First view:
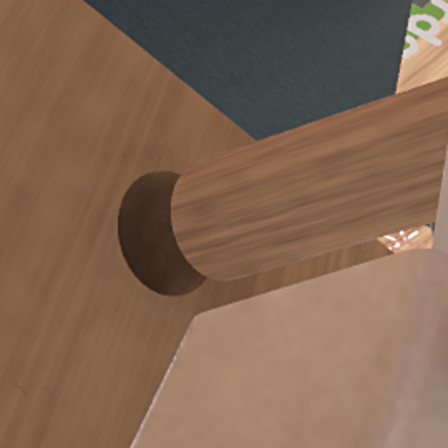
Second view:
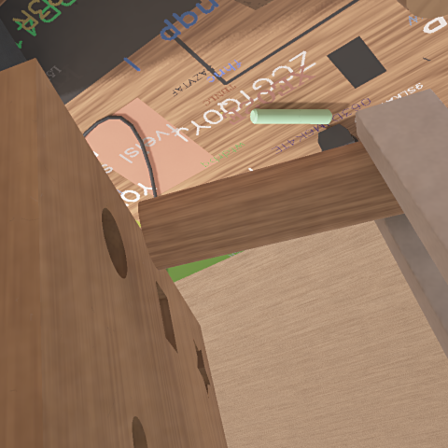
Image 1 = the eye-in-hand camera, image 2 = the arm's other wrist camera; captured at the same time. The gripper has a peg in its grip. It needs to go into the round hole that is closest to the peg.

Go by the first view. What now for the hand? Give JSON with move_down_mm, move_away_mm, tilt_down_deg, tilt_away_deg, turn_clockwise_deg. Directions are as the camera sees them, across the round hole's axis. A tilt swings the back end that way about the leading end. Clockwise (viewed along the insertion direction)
{"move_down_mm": -0.2, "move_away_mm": 0.2, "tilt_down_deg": 0, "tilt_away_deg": 0, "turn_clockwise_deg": 0}
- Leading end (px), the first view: (219, 219)
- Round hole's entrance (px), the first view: (170, 232)
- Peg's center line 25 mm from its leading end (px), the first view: (426, 154)
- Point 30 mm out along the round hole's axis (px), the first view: (411, 155)
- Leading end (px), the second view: (149, 235)
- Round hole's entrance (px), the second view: (114, 242)
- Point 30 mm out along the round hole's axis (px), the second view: (282, 199)
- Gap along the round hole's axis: 6.6 mm
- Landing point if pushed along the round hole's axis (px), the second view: (115, 244)
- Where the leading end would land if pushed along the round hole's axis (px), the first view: (169, 234)
